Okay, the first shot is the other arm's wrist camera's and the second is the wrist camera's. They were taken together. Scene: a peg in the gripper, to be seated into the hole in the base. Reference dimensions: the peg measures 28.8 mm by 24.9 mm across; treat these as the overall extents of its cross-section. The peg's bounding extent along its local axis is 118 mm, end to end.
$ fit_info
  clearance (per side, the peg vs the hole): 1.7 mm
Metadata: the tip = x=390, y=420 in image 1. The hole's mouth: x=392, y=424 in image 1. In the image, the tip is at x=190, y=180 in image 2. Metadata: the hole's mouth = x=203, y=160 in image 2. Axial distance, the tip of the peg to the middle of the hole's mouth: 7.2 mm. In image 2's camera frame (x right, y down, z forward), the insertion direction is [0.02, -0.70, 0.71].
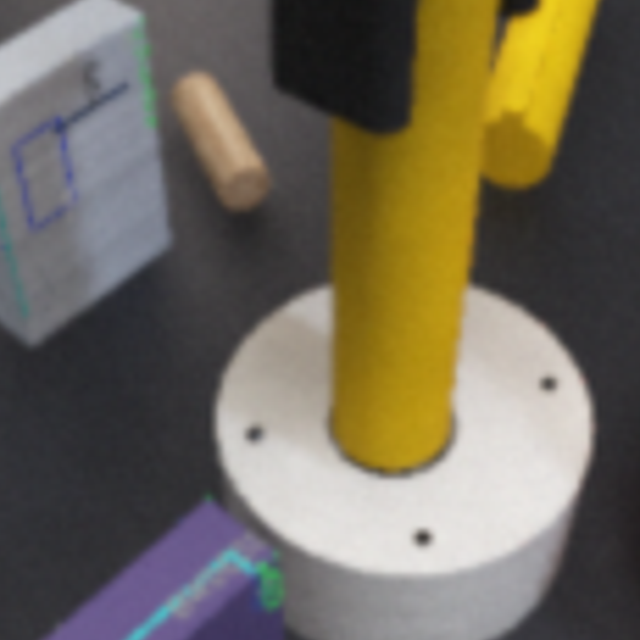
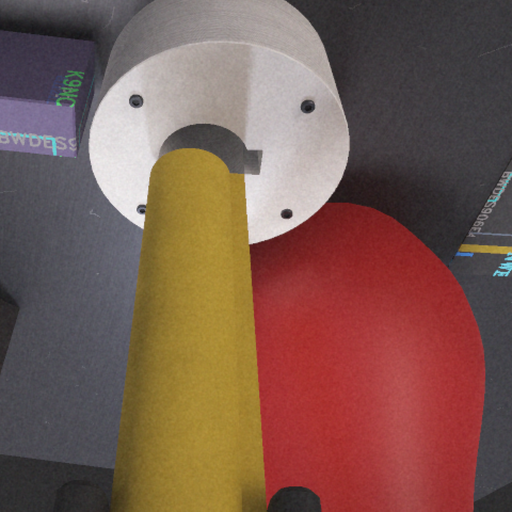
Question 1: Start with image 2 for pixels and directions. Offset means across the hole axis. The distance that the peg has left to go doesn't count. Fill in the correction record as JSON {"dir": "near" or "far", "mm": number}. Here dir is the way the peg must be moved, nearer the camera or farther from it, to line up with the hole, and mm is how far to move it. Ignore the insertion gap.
{"dir": "near", "mm": 2}

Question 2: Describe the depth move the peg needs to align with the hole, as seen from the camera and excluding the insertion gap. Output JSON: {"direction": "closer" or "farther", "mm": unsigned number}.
{"direction": "closer", "mm": 2}

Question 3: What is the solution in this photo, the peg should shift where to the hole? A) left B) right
B

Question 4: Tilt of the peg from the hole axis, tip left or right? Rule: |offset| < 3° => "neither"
neither
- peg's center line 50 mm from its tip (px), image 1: x=400, y=248
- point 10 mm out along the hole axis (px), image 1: x=394, y=394
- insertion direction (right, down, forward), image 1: [-0.03, 0.62, 0.79]
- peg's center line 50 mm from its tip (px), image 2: x=184, y=315
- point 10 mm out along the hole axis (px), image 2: x=203, y=181
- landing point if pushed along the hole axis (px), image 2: x=190, y=165
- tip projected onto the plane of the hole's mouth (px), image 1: x=389, y=440
